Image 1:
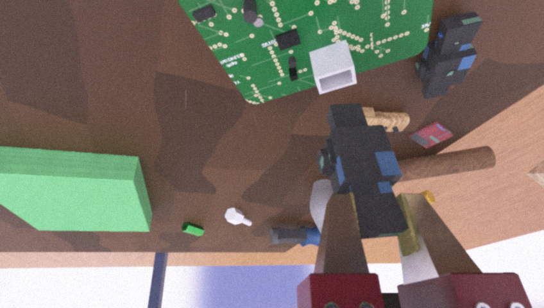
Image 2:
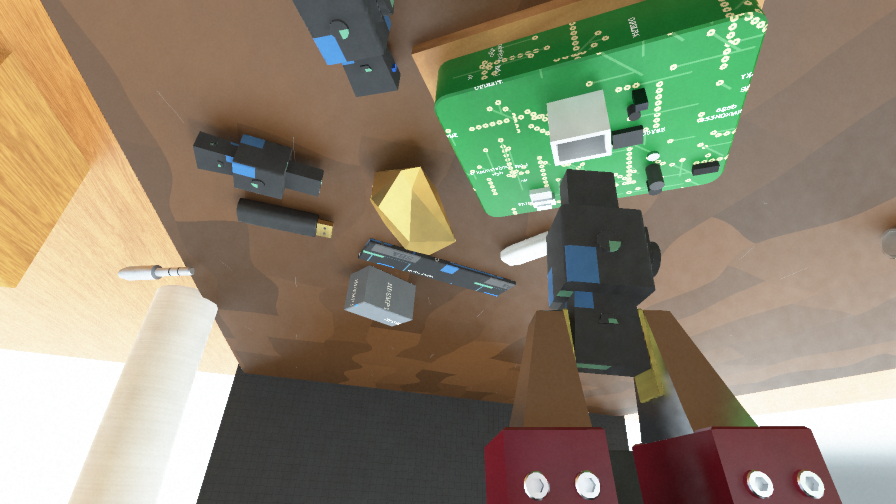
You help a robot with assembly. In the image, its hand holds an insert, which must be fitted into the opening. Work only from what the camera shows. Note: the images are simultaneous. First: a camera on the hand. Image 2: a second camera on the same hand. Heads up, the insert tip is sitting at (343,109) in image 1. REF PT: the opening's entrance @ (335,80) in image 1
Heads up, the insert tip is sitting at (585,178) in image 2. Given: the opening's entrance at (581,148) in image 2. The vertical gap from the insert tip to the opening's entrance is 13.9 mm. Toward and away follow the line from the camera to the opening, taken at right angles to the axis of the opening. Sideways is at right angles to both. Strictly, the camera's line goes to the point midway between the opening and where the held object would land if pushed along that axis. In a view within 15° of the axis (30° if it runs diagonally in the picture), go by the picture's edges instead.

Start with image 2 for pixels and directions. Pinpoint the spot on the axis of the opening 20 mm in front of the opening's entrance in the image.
(588,202)
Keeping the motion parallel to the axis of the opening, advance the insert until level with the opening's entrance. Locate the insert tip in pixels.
(580,141)
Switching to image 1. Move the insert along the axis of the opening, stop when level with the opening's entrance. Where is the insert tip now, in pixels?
(336,85)
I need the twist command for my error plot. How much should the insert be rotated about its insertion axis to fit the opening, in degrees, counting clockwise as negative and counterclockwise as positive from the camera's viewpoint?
21.9°
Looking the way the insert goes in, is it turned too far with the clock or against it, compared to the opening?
With it
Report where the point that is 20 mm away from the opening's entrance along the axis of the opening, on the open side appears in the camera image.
(345,116)
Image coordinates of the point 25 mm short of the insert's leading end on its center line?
(358,159)
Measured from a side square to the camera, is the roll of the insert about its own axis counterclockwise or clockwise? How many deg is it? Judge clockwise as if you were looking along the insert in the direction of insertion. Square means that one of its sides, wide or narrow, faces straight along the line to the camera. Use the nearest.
23.7° clockwise
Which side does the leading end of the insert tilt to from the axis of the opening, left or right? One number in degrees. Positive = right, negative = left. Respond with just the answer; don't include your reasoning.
-1.6
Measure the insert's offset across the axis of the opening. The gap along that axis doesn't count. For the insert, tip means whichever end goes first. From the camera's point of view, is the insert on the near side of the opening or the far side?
The far side.
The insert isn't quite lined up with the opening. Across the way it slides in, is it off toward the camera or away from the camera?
away
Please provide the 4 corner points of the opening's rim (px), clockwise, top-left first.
(318,79), (350,69), (353,82), (322,91)
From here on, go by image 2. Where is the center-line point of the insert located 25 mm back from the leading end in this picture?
(594,256)
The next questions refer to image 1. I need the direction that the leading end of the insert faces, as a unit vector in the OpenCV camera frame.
[-0.09, -0.85, 0.52]
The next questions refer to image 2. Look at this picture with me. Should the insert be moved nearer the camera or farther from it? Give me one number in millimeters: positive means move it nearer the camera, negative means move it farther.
-3 mm
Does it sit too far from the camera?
No.
